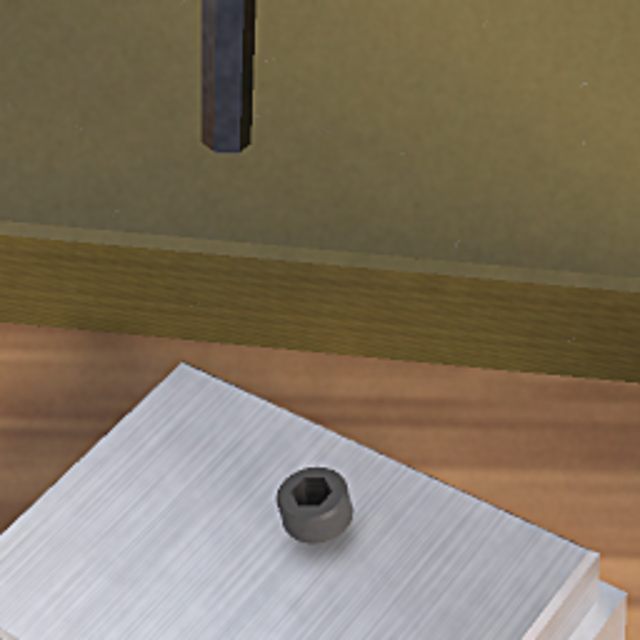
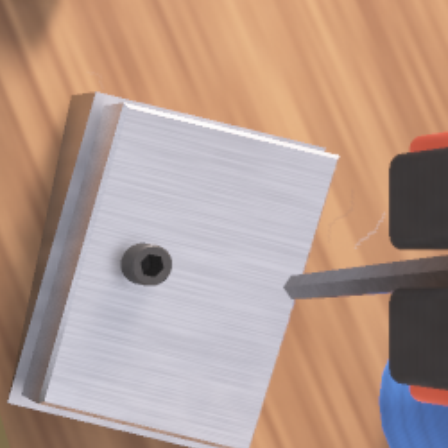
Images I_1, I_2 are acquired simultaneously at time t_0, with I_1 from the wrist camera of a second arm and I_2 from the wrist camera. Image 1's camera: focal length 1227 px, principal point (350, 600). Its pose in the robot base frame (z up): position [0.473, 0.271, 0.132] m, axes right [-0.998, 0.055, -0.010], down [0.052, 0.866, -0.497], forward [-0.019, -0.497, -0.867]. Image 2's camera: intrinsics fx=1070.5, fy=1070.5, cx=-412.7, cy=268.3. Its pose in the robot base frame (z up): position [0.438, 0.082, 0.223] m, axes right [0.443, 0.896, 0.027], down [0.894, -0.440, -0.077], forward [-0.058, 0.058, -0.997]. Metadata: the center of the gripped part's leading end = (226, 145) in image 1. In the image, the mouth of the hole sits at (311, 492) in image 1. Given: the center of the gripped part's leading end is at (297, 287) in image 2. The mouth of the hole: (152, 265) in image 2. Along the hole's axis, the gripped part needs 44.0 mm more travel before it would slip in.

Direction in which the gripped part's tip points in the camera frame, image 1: [-0.09, 0.72, 0.69]
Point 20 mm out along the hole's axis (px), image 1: (276, 359)
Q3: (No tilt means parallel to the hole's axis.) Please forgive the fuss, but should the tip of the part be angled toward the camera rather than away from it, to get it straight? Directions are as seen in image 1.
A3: No
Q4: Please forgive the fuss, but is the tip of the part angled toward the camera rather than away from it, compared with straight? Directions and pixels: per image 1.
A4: Yes
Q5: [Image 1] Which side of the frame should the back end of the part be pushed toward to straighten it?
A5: Left
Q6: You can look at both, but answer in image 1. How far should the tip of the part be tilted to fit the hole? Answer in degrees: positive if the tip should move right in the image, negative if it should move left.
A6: +15°
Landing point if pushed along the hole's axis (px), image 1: (316, 491)
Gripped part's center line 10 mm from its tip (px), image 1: (228, 19)
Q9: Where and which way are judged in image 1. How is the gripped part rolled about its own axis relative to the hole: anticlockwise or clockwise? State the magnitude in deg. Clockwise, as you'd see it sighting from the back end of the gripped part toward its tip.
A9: Anticlockwise, 14 deg
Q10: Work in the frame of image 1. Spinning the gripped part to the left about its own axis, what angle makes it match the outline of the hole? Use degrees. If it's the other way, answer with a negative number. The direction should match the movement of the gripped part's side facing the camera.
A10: 14
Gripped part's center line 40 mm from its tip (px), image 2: (421, 274)
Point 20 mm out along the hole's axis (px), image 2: (210, 275)
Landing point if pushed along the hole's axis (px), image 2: (151, 263)
